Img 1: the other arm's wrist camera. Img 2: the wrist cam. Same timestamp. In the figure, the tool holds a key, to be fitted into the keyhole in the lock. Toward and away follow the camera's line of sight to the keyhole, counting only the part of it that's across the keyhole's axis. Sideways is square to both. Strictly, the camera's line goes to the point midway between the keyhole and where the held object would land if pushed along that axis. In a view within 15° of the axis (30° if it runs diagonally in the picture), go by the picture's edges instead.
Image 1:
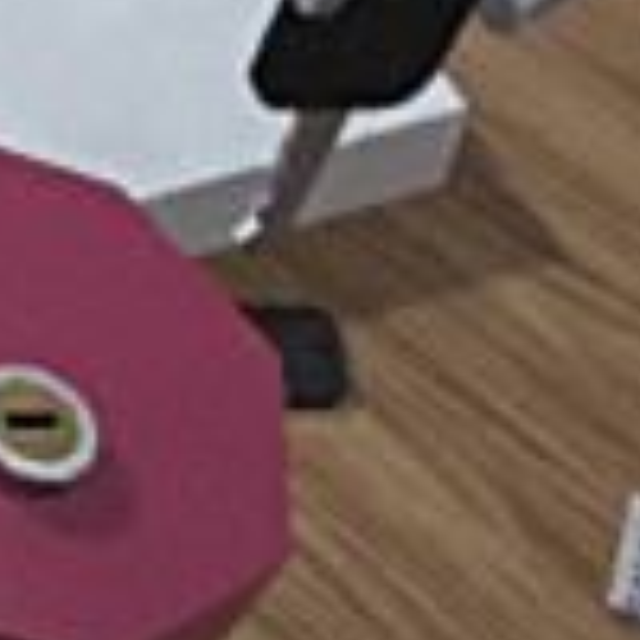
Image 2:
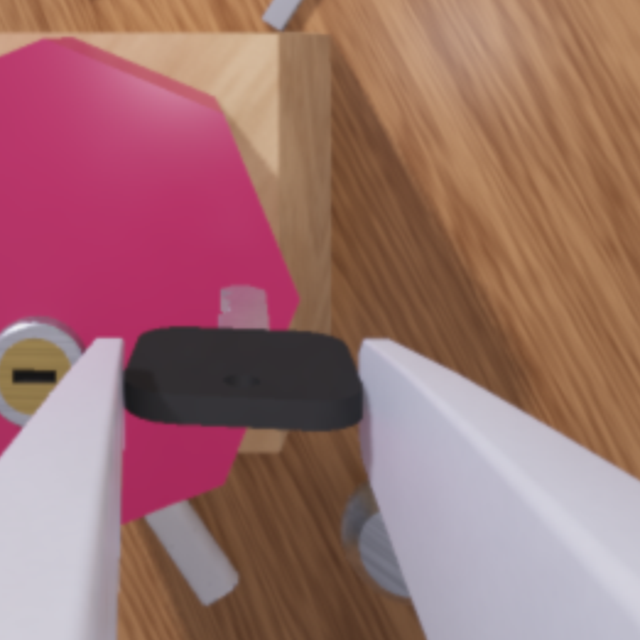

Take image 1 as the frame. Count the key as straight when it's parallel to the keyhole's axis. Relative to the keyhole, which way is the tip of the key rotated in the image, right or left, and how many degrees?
Right, 5 degrees

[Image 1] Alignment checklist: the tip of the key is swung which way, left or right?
right

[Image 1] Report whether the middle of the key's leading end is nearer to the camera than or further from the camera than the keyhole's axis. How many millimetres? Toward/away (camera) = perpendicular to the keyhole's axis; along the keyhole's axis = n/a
37.6 mm further

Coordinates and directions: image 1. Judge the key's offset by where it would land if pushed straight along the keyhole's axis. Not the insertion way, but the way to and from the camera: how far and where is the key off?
37.6 mm too far from the camera

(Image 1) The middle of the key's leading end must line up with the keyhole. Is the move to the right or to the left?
left

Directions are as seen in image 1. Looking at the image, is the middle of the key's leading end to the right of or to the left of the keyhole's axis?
right
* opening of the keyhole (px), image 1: [32, 420]
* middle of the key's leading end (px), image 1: [248, 252]
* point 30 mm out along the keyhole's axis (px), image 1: [127, 264]
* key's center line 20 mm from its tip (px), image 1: [305, 143]
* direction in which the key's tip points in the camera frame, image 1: [-0.24, 0.69, 0.68]
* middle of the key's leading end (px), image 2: [241, 291]
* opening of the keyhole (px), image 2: [34, 376]
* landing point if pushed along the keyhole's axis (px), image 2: [237, 272]
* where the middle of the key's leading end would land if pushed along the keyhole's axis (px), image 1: [211, 306]

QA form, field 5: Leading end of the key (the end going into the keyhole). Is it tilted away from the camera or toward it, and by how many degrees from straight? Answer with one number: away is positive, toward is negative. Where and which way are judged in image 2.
2°
